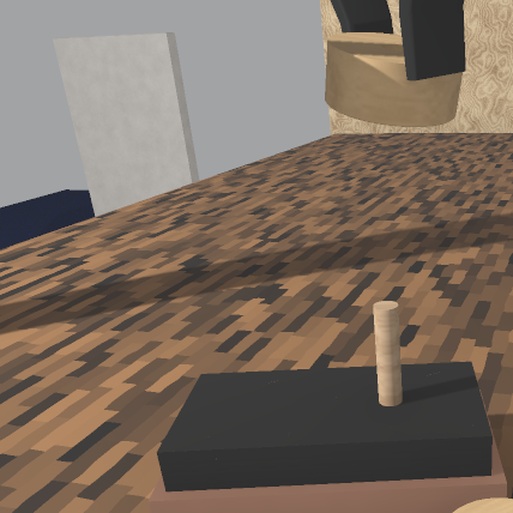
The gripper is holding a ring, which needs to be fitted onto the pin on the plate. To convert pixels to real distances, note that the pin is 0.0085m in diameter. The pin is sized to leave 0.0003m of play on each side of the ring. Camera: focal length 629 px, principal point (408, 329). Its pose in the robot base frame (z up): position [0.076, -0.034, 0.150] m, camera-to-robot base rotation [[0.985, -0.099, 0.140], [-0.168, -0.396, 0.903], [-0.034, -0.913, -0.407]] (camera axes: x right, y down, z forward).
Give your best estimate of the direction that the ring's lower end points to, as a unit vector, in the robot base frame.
[-0.12, 0.21, -0.97]

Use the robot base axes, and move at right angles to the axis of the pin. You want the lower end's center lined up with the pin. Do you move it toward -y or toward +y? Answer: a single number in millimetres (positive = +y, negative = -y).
-0.7

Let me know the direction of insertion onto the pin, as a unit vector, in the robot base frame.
[0.00, 0.00, -1.00]

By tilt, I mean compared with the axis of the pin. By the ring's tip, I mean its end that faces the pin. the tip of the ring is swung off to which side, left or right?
left

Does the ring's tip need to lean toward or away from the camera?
It needs to lean toward the camera.

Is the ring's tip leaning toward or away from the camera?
It's leaning away from the camera.

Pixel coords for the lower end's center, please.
(390, 105)

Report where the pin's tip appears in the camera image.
(385, 305)

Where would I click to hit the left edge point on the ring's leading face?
(324, 98)

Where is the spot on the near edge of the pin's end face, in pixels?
(385, 309)

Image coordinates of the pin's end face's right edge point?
(398, 304)

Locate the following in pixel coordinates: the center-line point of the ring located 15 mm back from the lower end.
(396, 52)

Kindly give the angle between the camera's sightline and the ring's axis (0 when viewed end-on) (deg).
74.8 deg

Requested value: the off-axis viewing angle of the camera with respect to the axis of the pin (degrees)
68.3 deg

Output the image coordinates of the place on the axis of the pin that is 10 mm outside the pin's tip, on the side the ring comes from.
(384, 277)

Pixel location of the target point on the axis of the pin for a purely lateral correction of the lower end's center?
(375, 106)

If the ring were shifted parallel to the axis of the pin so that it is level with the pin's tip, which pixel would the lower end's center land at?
(399, 303)

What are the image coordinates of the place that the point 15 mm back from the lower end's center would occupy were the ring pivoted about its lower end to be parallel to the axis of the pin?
(388, 50)
